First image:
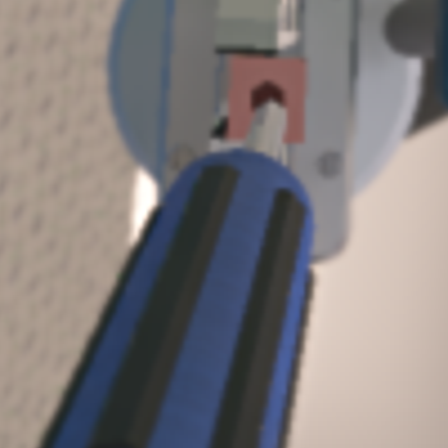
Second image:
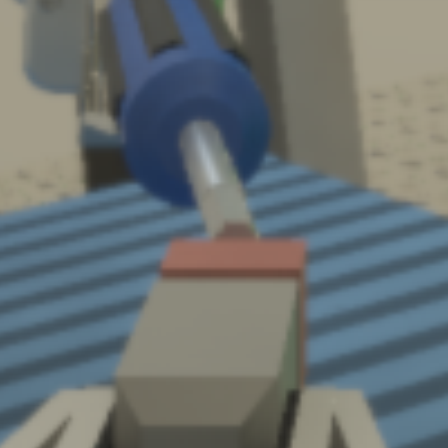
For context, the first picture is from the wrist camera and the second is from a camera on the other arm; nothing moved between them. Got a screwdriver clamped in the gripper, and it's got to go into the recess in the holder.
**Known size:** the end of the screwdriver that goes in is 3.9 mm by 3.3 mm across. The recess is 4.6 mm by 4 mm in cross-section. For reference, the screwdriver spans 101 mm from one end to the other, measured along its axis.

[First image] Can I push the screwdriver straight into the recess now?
Not yet. Tilt the screwdriver's rear end 4.2° right and 12.5° up in the image, pivoting on its leading end. Twist it 2.4° clockwise, as seen from its rear end. Shift the screwdriver 1 mm left and 1 mm up in the image. Then guide it straight in.
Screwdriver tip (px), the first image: (271, 117)
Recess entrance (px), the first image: (267, 100)
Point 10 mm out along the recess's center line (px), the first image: (266, 103)
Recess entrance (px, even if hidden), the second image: (239, 302)
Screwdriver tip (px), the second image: (236, 241)
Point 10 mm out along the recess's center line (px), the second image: (255, 250)
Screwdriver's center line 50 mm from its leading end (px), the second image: (186, 102)
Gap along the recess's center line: 10 mm
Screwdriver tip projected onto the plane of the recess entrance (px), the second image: (219, 294)
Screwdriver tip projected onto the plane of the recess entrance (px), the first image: (272, 113)
